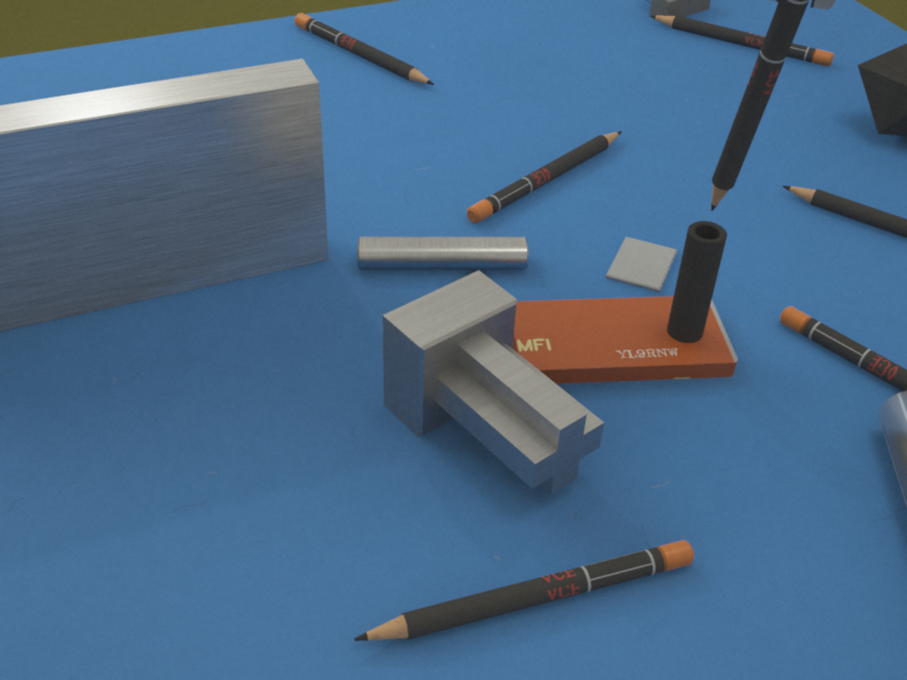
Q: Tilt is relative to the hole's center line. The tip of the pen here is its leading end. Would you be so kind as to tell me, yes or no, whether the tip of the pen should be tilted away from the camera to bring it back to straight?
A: No
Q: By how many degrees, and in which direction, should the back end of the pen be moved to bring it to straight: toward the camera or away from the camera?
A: 15°, away from the camera
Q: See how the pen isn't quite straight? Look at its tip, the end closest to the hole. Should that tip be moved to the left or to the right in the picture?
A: Right
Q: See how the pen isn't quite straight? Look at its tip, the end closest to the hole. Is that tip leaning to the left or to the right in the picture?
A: Left
